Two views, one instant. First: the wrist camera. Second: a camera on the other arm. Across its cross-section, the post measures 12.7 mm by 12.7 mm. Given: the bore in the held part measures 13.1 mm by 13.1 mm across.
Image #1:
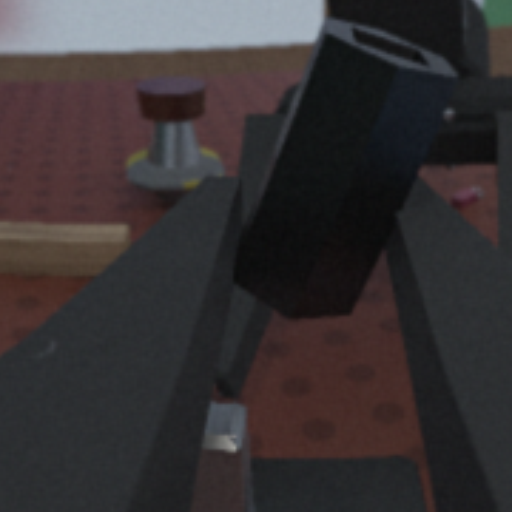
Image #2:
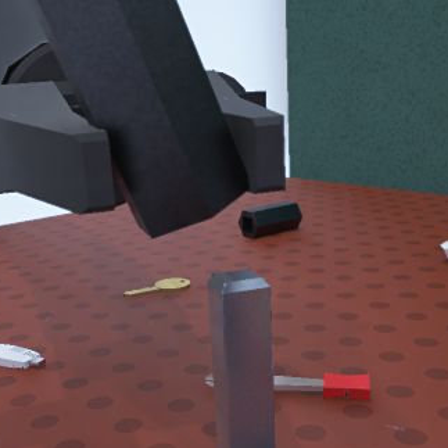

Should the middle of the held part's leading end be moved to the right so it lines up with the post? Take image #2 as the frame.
Yes
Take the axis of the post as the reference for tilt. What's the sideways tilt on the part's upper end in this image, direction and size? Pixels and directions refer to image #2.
Left, 20°
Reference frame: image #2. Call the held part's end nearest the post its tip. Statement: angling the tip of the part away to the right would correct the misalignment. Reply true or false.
false
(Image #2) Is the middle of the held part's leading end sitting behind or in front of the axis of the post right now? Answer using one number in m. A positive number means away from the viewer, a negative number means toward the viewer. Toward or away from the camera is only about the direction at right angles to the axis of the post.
-0.021
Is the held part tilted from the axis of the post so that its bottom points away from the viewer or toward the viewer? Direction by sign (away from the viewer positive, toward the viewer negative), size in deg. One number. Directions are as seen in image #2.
5
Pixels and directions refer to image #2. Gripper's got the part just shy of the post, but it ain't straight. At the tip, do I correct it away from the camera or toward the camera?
Toward
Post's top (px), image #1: (207, 417)
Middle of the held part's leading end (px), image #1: (291, 280)
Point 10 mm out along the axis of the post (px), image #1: (203, 379)
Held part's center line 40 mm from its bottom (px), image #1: (370, 93)
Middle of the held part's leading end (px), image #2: (194, 208)
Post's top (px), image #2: (237, 275)
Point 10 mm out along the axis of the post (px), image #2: (235, 235)
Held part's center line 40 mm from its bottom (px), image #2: (108, 15)
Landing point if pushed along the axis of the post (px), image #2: (200, 305)
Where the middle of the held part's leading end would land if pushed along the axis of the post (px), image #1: (292, 364)
